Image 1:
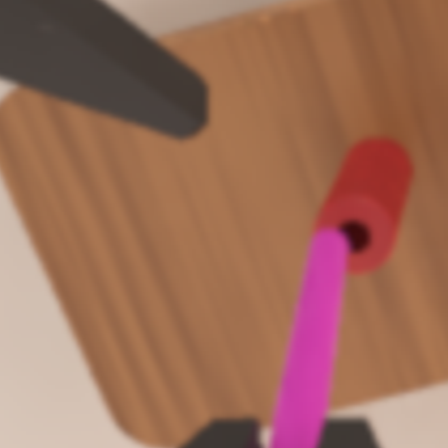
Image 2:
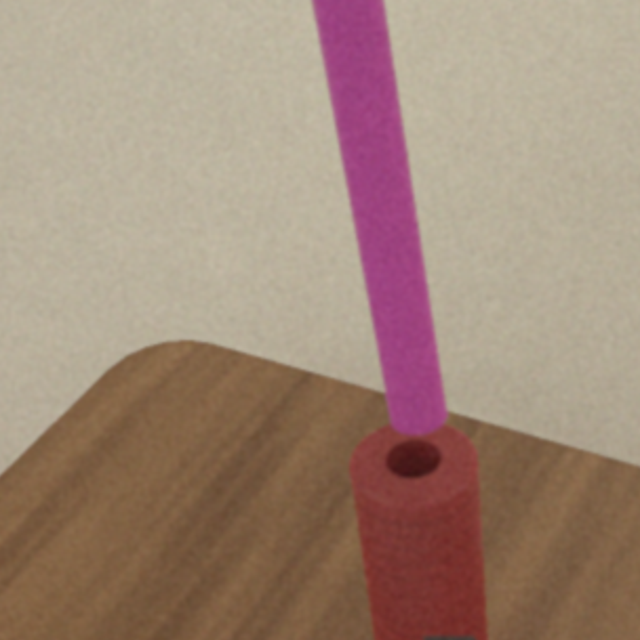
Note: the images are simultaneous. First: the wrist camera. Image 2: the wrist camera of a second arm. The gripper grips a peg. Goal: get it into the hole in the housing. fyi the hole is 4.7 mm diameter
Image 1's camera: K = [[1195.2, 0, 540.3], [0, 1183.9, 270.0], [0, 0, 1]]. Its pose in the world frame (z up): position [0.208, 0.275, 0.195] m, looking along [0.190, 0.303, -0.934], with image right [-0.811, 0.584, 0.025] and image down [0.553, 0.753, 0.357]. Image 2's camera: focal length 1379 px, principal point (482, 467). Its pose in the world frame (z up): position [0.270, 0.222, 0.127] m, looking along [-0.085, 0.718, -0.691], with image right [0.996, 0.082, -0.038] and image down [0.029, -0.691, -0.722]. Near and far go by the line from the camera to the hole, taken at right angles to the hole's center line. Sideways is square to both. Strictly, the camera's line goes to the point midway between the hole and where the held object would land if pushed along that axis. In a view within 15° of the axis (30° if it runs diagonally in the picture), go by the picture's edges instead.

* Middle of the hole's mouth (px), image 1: (353, 237)
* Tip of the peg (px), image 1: (328, 246)
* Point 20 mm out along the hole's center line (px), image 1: (332, 294)
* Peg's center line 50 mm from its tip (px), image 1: (296, 442)
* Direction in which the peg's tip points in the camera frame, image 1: [-0.11, -0.35, 0.93]
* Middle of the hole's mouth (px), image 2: (413, 458)
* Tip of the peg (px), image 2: (419, 416)
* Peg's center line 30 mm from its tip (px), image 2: (357, 54)
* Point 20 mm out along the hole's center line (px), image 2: (393, 260)
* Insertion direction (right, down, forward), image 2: [0.04, 0.72, 0.69]
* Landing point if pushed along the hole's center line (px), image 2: (424, 477)
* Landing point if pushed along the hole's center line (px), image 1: (336, 229)
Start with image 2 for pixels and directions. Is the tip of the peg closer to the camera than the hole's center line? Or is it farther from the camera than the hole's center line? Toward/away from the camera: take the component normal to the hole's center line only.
Closer
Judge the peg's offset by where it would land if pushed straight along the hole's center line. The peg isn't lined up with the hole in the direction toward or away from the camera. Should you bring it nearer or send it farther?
Farther
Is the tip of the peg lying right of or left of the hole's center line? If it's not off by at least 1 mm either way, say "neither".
neither
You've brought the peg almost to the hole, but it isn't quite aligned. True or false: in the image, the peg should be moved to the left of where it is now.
True
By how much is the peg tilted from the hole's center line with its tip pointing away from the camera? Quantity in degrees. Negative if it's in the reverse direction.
-3
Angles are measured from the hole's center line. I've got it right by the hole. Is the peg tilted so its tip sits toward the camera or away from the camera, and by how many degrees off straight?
Tip toward the camera, 3°
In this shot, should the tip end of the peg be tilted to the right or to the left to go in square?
It should be tilted to the left.
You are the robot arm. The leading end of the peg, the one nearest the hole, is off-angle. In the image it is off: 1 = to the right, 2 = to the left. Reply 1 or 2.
1
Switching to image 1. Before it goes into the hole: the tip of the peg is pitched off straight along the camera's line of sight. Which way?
Away from the lens
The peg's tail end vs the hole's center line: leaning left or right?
Right
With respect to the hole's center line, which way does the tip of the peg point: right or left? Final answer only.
Left
